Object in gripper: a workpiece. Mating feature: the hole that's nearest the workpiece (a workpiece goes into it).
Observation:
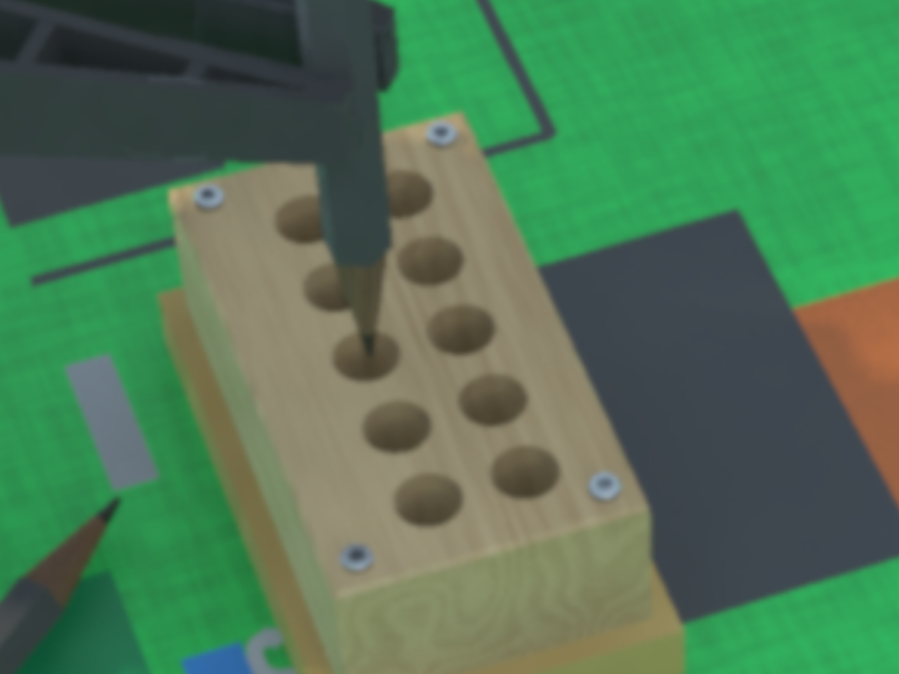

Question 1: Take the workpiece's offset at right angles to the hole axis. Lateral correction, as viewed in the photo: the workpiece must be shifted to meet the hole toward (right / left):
Right
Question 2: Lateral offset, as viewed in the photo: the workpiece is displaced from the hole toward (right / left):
Left
